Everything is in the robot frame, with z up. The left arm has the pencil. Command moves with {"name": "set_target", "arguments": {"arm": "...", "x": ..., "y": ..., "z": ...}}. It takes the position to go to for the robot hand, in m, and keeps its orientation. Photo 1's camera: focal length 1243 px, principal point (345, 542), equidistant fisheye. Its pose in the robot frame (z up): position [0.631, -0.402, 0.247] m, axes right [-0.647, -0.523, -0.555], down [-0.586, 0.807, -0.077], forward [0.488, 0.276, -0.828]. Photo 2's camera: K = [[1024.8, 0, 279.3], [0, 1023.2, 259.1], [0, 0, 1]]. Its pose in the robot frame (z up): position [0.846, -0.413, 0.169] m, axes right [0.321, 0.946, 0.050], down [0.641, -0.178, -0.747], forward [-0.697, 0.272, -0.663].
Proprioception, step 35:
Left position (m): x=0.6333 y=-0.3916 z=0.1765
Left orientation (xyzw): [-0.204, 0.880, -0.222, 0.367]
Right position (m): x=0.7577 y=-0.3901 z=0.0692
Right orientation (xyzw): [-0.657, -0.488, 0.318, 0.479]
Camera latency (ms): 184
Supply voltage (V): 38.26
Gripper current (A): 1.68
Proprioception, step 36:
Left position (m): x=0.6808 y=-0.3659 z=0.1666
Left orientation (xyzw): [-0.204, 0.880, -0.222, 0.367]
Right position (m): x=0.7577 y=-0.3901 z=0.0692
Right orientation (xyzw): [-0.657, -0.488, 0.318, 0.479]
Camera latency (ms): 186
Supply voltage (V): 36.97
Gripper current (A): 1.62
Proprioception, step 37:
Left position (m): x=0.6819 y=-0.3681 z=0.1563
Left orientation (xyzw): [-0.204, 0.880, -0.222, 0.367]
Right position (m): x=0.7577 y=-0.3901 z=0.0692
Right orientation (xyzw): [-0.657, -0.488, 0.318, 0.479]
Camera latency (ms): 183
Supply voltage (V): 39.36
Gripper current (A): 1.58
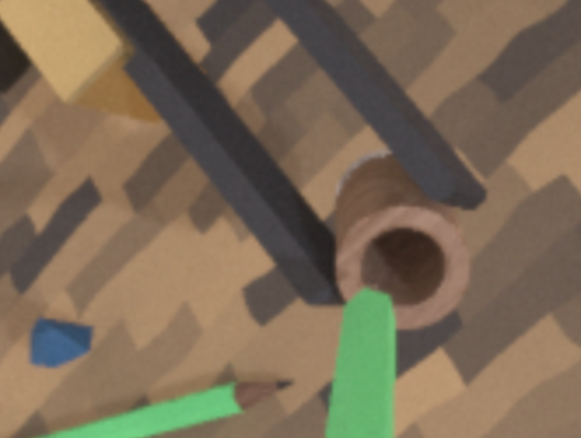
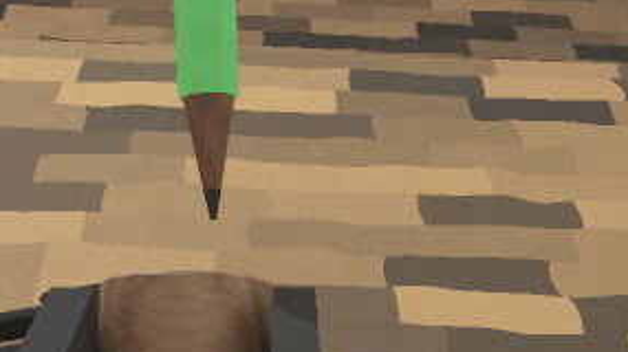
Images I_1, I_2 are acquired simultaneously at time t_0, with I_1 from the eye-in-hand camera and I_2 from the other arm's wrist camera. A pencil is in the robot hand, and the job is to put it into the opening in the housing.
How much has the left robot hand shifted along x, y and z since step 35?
x=0.0486 y=0.0235 z=-0.0202
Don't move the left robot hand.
{"name": "set_target", "arguments": {"arm": "left", "x": 0.6819, "y": -0.3681, "z": 0.1563}}
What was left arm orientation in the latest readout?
[-0.204, 0.880, -0.222, 0.367]
